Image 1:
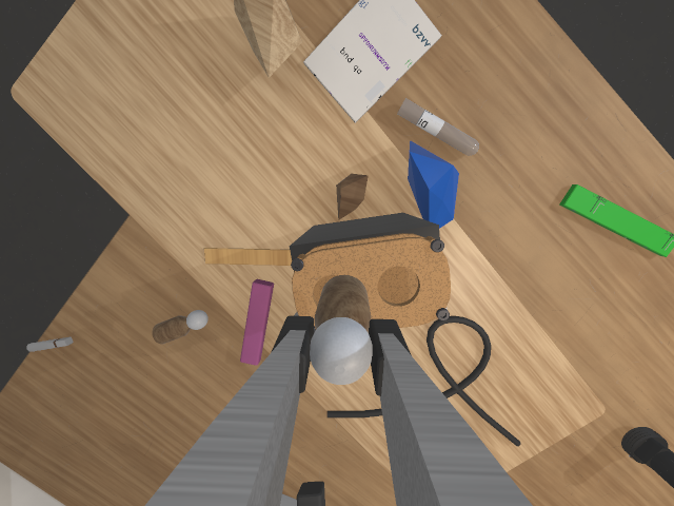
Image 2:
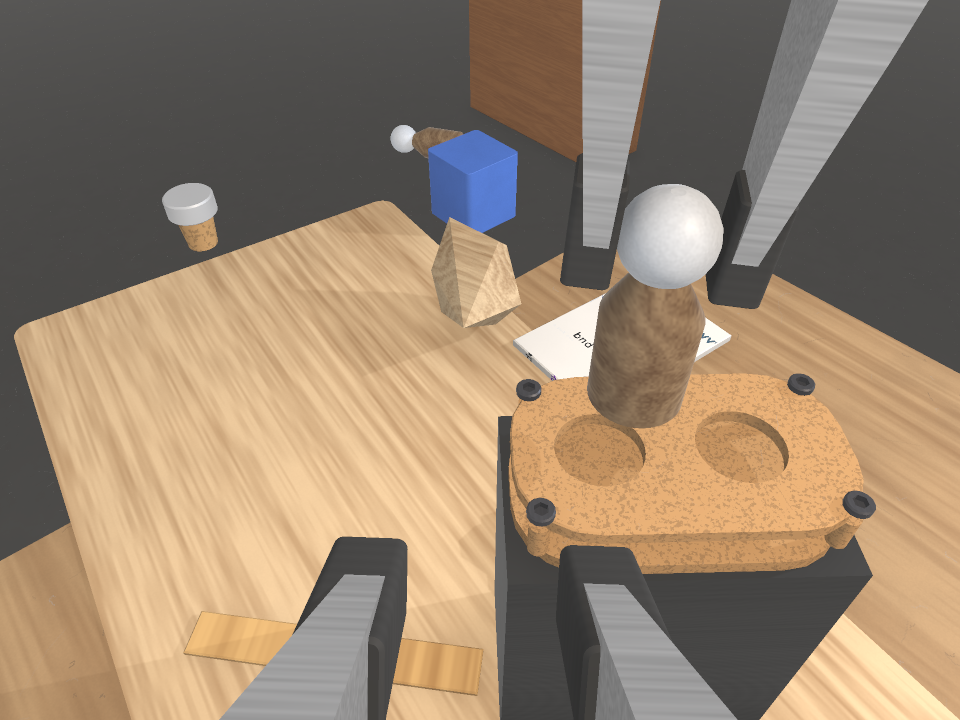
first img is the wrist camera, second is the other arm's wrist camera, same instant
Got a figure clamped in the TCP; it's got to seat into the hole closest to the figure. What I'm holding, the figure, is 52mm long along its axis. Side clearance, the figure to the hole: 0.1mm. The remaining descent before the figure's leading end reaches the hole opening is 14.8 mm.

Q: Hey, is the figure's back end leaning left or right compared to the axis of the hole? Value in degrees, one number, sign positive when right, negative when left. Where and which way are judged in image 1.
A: 0
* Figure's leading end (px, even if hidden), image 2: [634, 393]
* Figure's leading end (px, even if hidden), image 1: [344, 296]
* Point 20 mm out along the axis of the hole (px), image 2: [610, 391]

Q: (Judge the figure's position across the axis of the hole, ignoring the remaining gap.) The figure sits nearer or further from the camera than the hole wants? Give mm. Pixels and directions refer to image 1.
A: Nearer, 6 mm.

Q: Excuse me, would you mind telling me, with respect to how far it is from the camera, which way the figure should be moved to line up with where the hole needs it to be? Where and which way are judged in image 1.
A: Farther from the camera
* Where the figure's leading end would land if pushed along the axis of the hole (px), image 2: [624, 434]
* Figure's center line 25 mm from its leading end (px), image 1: [342, 322]
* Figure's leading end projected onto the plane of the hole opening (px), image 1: [345, 285]
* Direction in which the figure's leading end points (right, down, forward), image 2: [0.00, 0.71, 0.70]
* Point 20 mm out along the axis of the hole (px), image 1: [330, 311]
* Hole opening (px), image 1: [333, 294]
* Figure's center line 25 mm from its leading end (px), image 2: [652, 310]
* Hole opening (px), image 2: [599, 448]
